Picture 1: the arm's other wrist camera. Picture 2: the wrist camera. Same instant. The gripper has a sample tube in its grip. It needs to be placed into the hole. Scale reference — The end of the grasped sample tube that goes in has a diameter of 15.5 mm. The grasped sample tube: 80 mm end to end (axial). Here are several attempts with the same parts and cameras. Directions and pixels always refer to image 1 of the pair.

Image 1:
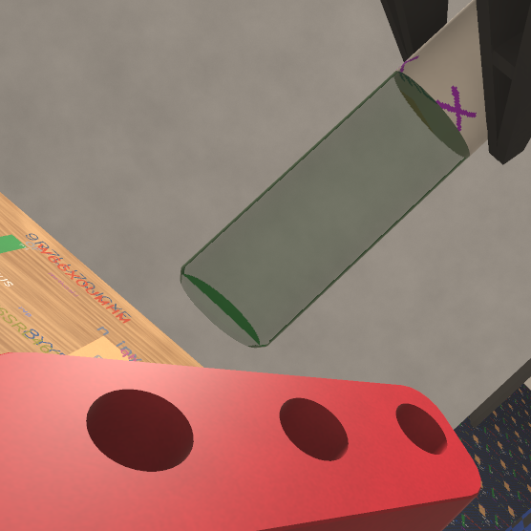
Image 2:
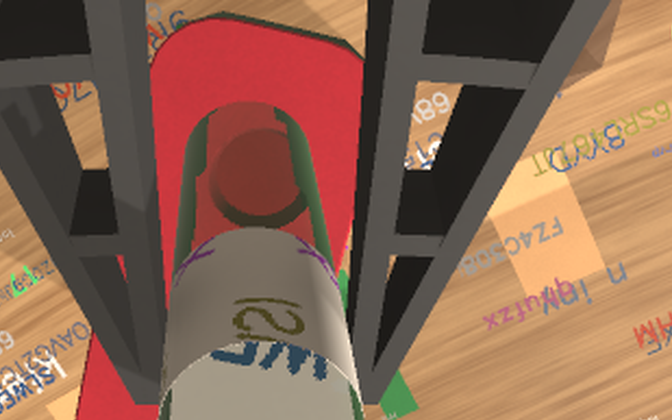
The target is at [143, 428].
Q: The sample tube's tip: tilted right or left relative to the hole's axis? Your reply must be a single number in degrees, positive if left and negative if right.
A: +11

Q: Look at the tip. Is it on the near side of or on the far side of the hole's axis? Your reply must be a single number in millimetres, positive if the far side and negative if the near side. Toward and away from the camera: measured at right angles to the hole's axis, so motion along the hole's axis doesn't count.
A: -4

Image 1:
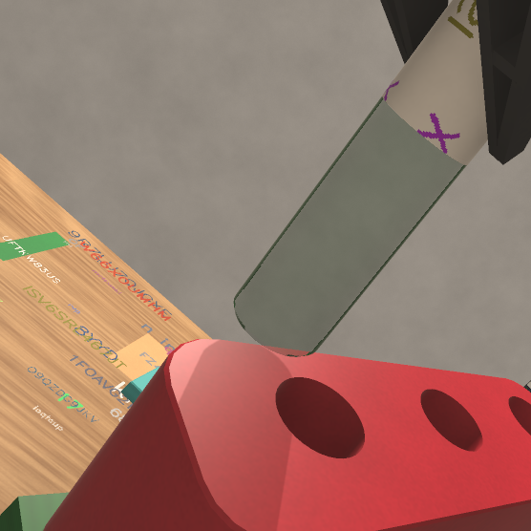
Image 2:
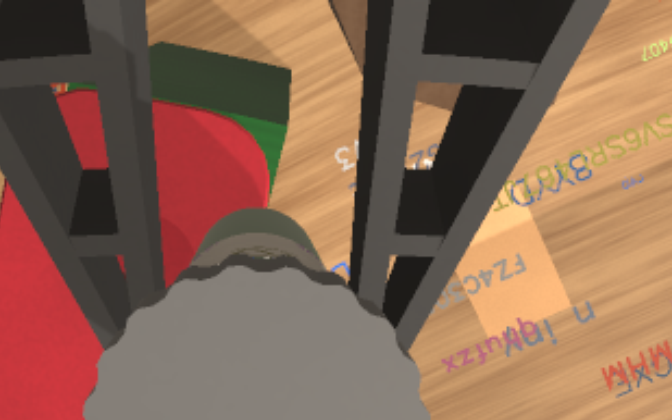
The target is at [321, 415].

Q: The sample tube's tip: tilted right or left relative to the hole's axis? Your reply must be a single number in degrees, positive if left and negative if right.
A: 0

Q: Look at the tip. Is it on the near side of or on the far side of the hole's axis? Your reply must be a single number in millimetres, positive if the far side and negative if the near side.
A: +7

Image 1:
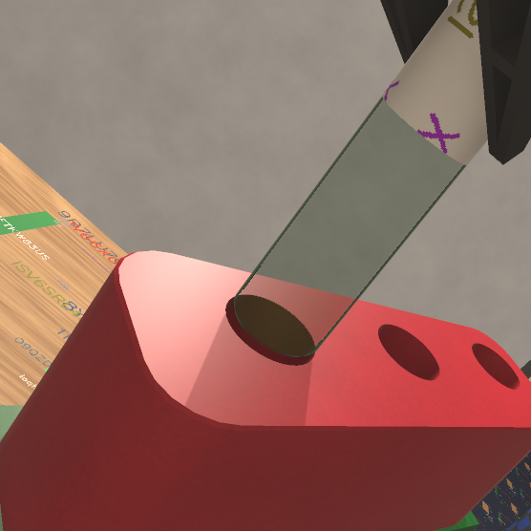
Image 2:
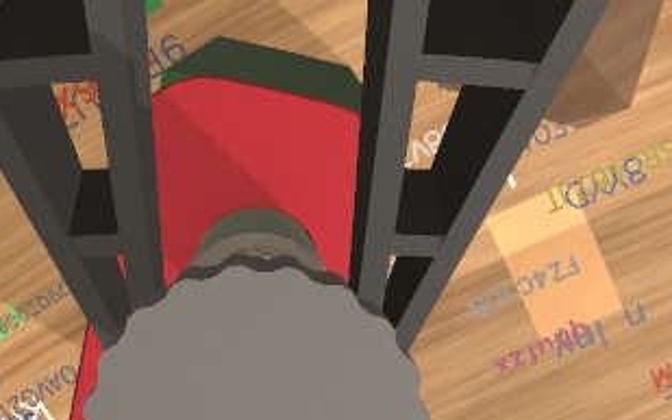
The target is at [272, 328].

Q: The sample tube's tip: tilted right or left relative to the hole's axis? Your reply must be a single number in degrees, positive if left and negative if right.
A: 0

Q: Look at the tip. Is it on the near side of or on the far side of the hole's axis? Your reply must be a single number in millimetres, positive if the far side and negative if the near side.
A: 0

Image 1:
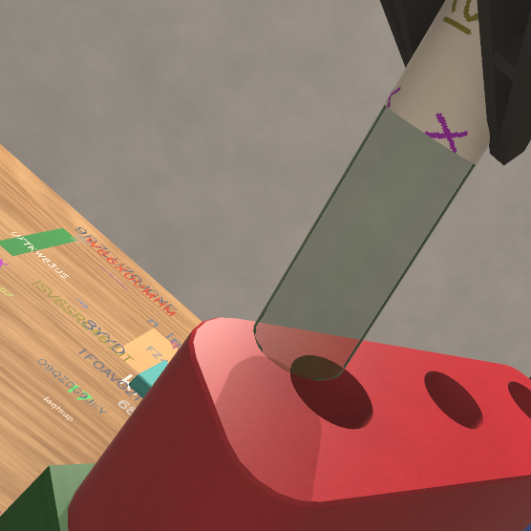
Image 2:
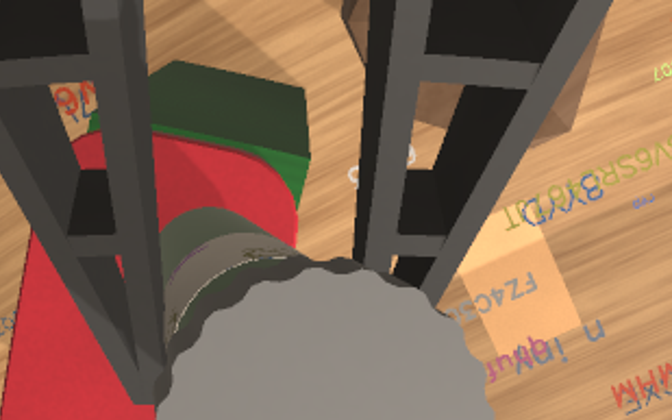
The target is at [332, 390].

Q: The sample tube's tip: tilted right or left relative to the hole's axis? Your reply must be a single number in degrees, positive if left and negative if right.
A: -7

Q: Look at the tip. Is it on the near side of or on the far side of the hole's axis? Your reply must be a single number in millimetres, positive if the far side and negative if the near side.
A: -3
